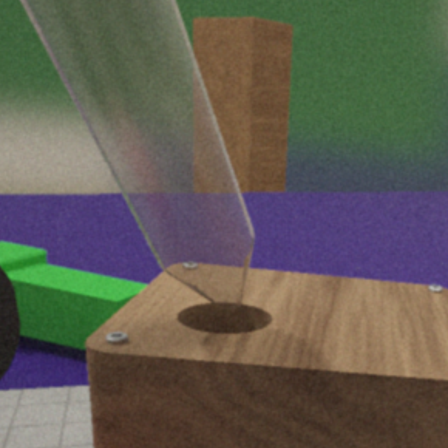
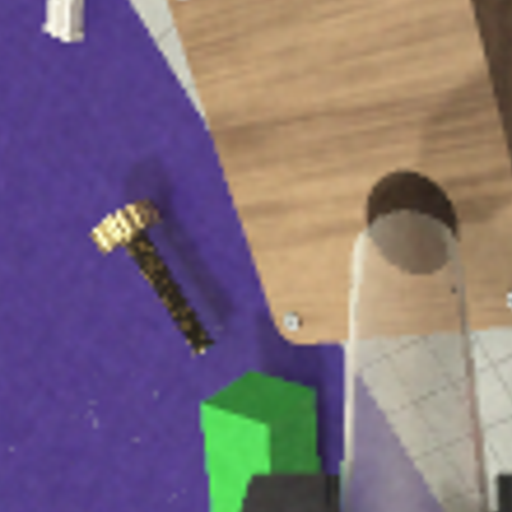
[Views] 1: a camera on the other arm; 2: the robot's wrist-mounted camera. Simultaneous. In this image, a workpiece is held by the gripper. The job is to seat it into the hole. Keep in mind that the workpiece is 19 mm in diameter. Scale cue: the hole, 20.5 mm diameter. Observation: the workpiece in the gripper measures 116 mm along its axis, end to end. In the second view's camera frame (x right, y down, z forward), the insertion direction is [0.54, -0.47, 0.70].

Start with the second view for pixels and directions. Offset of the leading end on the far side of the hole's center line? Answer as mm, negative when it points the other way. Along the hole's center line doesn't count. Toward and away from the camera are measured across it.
-2
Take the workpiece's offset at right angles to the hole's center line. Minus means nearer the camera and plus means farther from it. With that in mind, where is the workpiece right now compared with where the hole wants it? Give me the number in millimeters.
-2 mm
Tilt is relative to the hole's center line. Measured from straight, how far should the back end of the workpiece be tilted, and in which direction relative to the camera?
26°, away from the camera
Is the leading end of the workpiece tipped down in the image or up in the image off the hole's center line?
up
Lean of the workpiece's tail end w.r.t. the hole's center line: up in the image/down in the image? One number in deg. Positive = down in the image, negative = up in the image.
+20
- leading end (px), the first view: (230, 303)
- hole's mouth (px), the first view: (225, 317)
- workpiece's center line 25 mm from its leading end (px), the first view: (192, 213)
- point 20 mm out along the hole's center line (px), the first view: (226, 227)
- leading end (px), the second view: (404, 222)
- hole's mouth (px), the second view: (411, 223)
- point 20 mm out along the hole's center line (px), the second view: (352, 260)
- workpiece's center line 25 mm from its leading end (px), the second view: (407, 282)
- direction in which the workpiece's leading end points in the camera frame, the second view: [0.00, -0.57, 0.82]
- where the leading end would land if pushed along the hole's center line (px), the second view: (415, 215)
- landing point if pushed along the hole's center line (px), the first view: (230, 319)
